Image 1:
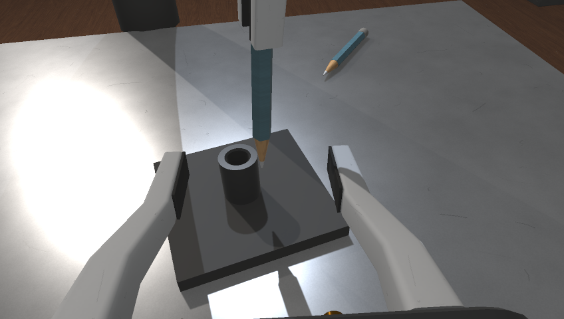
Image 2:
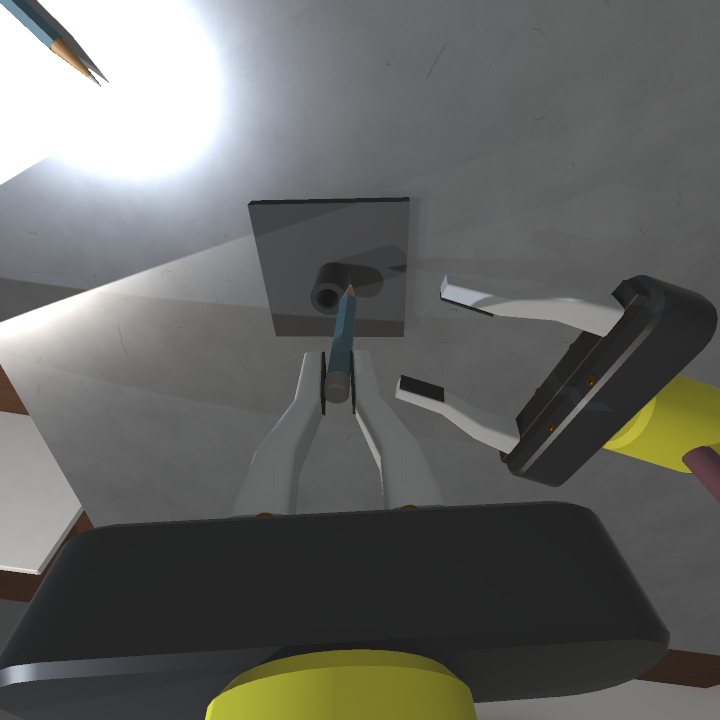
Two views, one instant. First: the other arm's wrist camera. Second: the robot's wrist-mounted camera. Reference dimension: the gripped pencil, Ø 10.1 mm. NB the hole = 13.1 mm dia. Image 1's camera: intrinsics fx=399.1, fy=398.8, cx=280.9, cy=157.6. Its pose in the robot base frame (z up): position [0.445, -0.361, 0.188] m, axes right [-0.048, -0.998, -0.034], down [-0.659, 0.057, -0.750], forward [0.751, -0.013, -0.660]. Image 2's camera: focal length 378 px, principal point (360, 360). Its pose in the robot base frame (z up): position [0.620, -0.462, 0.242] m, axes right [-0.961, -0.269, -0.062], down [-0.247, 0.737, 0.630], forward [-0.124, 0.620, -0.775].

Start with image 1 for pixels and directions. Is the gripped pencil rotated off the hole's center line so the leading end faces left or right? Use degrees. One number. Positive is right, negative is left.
-4
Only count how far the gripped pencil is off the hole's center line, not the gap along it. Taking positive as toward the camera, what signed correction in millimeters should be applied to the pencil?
-11.9 mm
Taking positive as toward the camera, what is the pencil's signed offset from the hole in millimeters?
+11.9 mm
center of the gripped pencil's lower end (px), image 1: (261, 167)
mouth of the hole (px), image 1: (237, 156)
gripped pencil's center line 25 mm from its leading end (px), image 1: (261, 131)
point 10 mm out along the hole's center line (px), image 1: (235, 143)
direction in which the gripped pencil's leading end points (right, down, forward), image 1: [-0.03, 0.75, 0.66]
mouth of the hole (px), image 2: (328, 299)
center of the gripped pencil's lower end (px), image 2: (350, 284)
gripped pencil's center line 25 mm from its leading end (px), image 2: (348, 304)
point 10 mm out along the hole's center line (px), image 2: (326, 307)
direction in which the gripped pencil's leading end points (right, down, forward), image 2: [0.04, -0.58, 0.81]
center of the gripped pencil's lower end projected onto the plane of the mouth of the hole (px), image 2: (350, 284)
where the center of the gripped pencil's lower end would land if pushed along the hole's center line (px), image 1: (261, 167)
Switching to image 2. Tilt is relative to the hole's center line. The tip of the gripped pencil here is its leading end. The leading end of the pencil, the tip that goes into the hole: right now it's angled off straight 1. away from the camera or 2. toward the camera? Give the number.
1
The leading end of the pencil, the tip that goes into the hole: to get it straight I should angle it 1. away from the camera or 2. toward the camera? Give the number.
2
